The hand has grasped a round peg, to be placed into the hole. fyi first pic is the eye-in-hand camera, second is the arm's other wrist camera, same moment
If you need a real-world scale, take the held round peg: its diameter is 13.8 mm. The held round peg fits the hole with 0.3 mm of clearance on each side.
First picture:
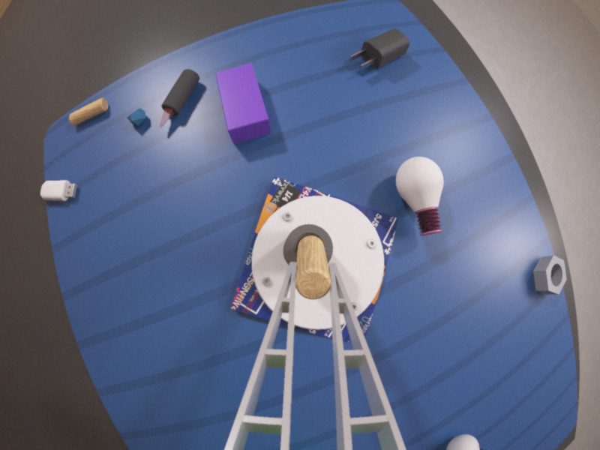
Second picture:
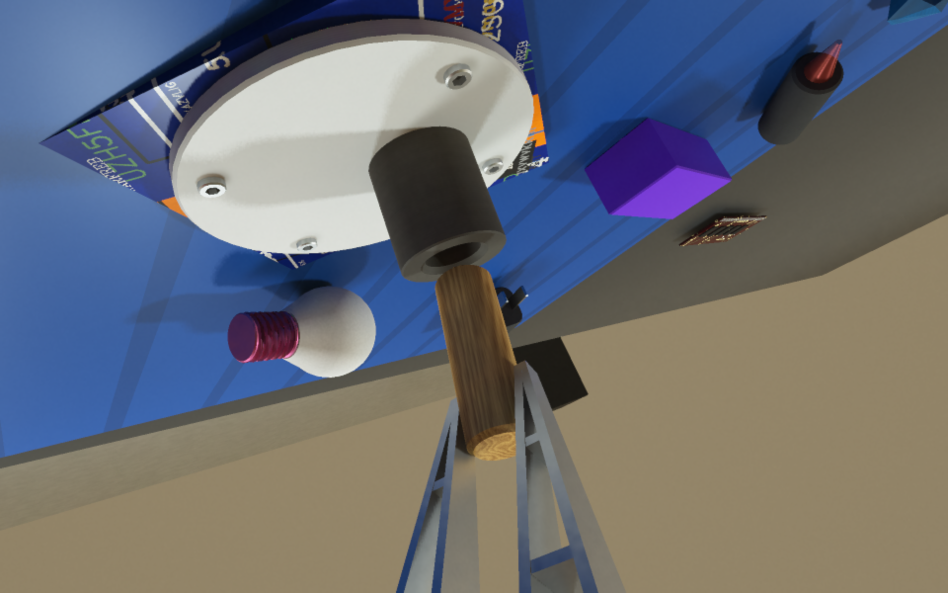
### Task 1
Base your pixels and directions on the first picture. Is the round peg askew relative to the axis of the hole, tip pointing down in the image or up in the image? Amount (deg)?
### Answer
24° up
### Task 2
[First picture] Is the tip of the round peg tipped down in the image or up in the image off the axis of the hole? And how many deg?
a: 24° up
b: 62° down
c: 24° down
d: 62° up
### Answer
a
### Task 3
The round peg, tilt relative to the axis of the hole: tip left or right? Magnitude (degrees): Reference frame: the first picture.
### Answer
6° right
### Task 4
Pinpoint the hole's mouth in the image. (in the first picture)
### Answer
[309, 248]
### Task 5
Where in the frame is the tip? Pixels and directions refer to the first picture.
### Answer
[310, 247]
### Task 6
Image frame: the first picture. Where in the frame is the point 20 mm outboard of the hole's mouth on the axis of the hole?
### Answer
[314, 245]
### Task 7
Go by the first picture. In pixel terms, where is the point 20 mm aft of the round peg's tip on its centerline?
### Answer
[311, 262]
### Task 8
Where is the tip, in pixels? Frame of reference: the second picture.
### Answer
[462, 281]
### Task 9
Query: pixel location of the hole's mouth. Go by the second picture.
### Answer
[454, 259]
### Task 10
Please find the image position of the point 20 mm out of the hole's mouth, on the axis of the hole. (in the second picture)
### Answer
[482, 335]
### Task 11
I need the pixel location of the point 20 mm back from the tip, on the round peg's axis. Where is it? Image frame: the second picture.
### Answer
[479, 349]
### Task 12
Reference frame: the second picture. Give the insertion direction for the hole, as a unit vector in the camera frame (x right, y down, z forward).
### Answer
[-0.32, -0.91, 0.27]
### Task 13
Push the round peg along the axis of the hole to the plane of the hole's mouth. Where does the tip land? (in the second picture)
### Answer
[454, 258]
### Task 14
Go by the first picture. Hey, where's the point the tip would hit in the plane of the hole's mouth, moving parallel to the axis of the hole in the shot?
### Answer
[309, 248]
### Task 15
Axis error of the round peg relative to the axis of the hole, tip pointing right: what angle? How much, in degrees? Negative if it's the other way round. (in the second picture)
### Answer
4
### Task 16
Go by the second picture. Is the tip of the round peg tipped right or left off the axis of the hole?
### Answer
right
